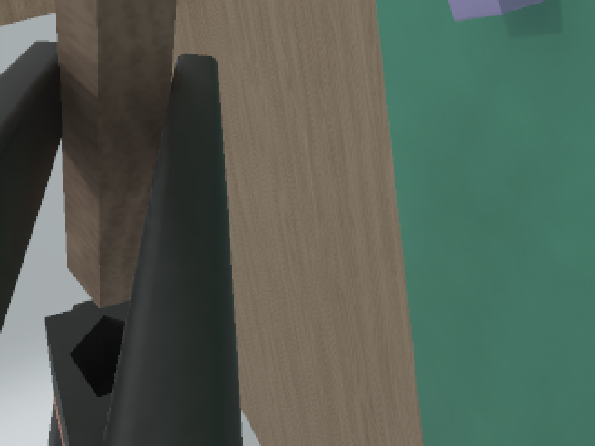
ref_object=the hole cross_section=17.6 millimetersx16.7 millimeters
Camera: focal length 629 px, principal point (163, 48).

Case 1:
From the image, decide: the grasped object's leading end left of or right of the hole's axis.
right
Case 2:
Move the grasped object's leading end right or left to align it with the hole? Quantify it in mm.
left, 1 mm
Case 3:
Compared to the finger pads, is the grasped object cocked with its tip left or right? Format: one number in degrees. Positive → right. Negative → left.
0
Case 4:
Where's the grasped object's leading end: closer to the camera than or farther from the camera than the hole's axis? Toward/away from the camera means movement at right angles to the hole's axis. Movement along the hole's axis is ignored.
closer
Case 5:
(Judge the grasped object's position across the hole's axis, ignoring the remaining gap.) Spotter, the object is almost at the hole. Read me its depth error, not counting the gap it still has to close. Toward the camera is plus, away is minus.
+2 mm
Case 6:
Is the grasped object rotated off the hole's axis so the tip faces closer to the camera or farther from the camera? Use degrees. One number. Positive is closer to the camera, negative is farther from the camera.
1
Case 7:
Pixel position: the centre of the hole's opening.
(115, 354)
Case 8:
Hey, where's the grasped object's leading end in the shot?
(117, 268)
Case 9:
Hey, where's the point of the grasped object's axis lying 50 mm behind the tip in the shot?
(120, 15)
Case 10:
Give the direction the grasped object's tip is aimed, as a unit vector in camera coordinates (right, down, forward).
[-0.05, 0.86, 0.51]
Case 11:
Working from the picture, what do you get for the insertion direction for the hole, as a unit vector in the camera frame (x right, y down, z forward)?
[-0.02, 0.85, 0.53]
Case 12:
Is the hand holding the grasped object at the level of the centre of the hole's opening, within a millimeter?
no
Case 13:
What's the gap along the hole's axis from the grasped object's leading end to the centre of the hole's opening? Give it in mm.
28 mm
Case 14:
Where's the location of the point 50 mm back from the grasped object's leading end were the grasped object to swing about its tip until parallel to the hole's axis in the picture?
(111, 19)
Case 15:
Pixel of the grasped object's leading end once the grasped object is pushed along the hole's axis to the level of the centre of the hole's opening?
(119, 362)
